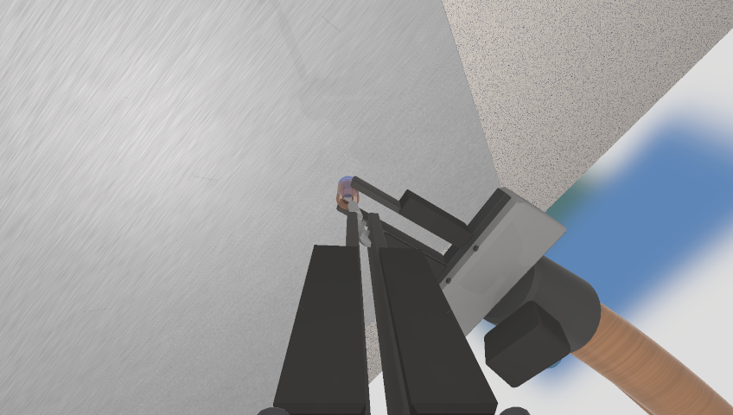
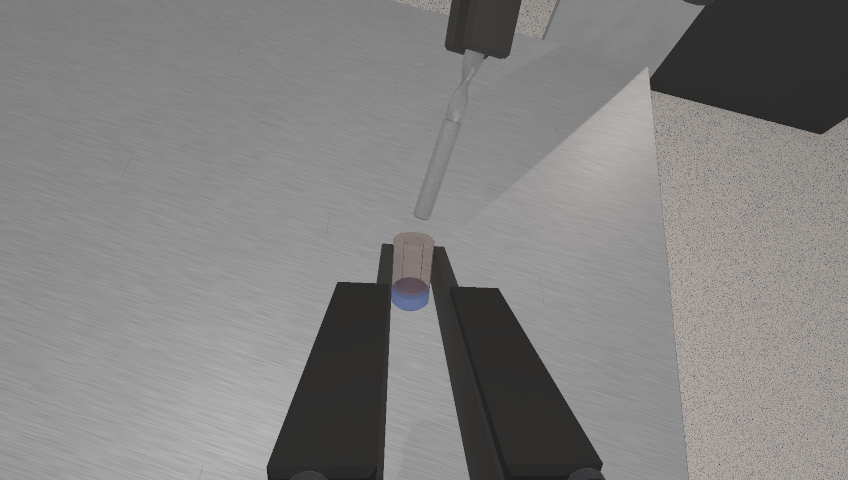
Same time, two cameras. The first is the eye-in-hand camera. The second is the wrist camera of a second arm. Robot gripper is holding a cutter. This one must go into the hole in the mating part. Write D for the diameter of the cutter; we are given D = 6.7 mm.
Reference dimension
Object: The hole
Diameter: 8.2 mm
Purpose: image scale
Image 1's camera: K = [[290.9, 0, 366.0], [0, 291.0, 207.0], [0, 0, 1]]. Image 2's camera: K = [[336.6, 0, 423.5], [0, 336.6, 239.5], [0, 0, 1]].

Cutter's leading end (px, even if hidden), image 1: [352, 205]
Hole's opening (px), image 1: [347, 199]
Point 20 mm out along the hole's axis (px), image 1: [347, 211]
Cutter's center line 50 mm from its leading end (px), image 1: [359, 222]
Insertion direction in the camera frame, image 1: [-0.05, -0.41, 0.91]
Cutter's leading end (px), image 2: [420, 217]
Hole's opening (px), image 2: [414, 239]
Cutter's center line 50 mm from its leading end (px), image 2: [465, 81]
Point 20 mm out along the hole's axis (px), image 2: [417, 191]
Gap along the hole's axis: 10.8 mm
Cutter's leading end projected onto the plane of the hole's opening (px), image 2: [418, 242]
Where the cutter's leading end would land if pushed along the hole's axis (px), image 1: [352, 199]
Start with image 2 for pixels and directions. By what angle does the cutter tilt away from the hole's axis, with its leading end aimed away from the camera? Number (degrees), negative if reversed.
-4
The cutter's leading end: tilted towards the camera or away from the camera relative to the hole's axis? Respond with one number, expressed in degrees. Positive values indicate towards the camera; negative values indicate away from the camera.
4
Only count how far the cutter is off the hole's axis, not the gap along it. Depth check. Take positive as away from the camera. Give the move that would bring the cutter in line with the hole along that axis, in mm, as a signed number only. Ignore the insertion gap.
+2.9
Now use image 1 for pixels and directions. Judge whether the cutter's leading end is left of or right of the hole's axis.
Right
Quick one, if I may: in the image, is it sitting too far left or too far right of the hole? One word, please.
right
